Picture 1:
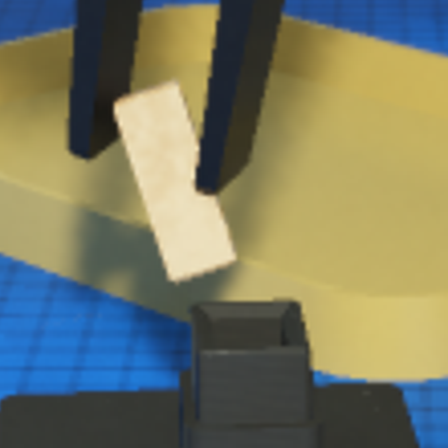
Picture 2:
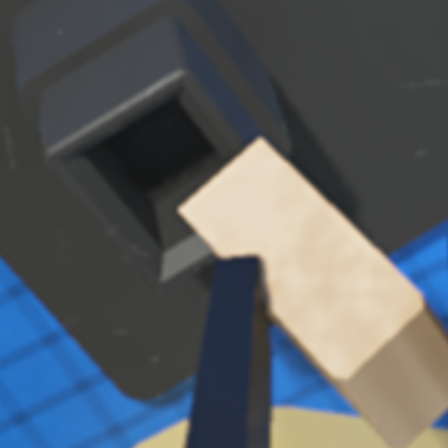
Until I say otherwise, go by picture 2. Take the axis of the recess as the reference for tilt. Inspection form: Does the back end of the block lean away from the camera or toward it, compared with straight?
The back end leans 7.1° away from the camera.

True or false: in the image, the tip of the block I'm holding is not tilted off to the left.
False

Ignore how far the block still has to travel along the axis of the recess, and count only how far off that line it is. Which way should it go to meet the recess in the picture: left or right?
Left

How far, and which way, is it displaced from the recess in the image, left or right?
7 mm right

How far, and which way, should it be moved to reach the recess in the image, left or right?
7 mm left

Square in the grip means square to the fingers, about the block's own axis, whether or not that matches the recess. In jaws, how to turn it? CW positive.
+21.2°

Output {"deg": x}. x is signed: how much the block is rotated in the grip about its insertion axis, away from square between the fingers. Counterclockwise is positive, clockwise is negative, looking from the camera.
{"deg": 21.2}

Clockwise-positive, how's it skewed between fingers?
-21.2°
